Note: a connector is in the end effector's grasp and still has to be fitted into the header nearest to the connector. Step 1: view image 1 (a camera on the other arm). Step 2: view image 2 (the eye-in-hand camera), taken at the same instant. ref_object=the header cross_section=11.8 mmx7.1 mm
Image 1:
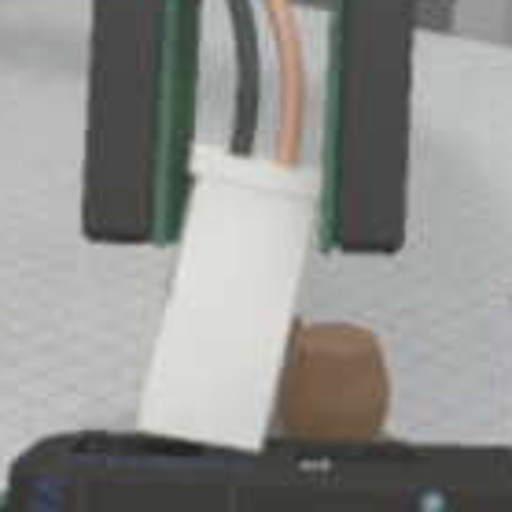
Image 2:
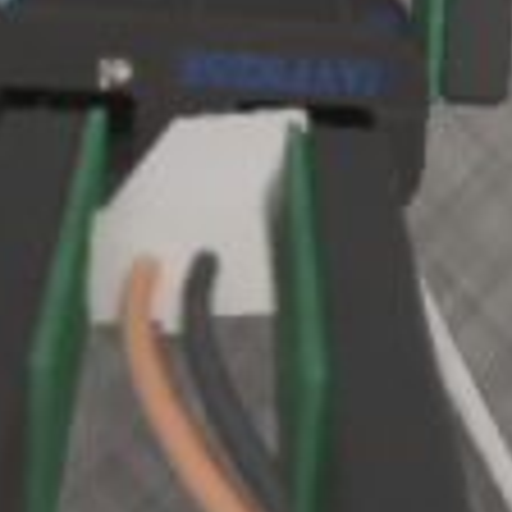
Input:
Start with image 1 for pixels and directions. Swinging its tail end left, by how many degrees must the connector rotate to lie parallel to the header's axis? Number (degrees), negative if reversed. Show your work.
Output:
Leading end at [197, 432]
20 mm back along its center line: [248, 219]
If it were straight, that would be at [208, 212]
The difference has a component of 39.1 px right
At about 10.97 px/mm, that's 39.1 / 10.97 = 3.6 mm
Its tail end leans asin(3.6 / 20) = 10° that way, so its leading end points left
Answer: 10
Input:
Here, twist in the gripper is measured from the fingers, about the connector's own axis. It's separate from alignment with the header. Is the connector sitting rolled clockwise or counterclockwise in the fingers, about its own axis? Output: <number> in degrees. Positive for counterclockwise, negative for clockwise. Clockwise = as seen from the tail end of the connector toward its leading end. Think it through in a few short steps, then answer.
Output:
Across its leading end, its midline runs from [135, 422] to [258, 443]
Square in the fingers, that would run from [136, 418] to [258, 447]
So it's rolled about 11° counterclockwise
Answer: 11
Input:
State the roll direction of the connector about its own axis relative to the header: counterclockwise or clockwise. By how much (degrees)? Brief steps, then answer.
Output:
Across its leading end, its midline runs from [135, 422] to [258, 443]
Matched to the header, that would run from [137, 418] to [258, 447]
So it's rolled about 12° counterclockwise
Answer: 12° counterclockwise
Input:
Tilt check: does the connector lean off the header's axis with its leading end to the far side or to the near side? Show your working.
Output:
If it were straight, the connector would be seen about 79° from end-on
It's seen about 74° from end-on
Its tail end leans 79 - 74 = 5° to the near side, so its leading end points to the far side
Answer: far side
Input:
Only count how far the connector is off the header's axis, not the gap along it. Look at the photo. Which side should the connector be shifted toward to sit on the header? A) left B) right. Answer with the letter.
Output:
A
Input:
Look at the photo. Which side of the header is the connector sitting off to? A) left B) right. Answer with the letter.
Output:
B
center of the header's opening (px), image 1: [142, 446]
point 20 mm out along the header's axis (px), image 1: [153, 225]
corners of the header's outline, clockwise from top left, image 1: [67, 452], [85, 436], [212, 441], [201, 457]
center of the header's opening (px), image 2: [302, 144]
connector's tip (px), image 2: [243, 153]
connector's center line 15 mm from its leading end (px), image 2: [206, 214]
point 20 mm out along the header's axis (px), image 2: [312, 248]
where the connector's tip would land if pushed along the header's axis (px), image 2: [243, 147]
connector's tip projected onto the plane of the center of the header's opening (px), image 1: [197, 447]
